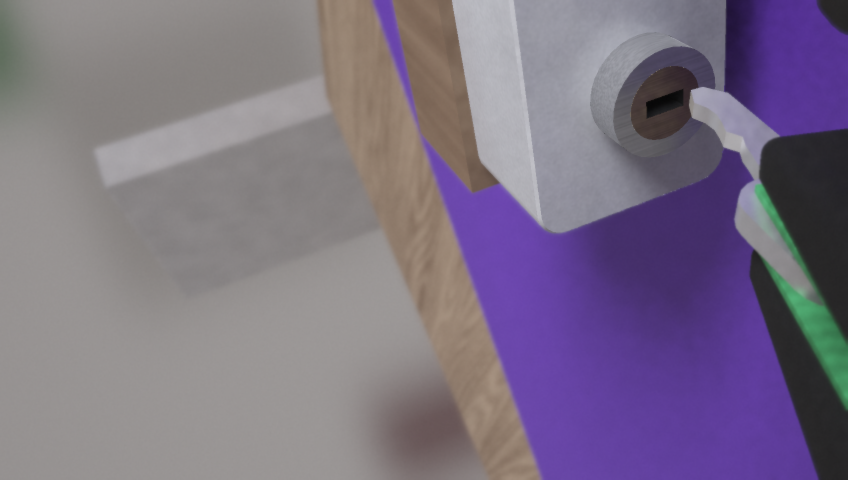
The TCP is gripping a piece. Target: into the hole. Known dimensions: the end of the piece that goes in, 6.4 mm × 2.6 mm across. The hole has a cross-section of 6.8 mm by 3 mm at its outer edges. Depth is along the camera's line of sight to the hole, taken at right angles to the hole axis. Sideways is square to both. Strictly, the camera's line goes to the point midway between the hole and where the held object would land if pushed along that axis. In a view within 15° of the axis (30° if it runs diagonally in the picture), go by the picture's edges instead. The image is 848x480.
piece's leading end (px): [695, 96]
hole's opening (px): [664, 103]
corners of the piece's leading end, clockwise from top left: [691, 90], [702, 86], [700, 101], [689, 105]
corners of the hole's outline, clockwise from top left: [645, 101], [683, 88], [683, 105], [646, 118]
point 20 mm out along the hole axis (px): [746, 155]
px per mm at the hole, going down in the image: 6.6
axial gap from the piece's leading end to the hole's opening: 0.009 m
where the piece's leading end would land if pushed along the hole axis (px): [662, 76]
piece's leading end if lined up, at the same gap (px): [697, 124]
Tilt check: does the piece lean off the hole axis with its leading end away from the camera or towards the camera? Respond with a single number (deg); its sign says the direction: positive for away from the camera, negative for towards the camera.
-4
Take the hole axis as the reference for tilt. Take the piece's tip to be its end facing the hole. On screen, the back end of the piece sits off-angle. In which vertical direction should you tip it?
Up
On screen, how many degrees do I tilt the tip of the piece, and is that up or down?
7°, down
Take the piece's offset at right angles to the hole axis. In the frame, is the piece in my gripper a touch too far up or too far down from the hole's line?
up
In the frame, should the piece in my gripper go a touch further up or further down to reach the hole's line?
down
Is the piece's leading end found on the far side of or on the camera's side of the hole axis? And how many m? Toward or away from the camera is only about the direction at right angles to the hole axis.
0.004 m to the camera's side
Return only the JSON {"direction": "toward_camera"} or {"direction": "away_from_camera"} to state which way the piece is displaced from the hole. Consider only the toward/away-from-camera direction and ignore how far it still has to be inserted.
{"direction": "toward_camera"}
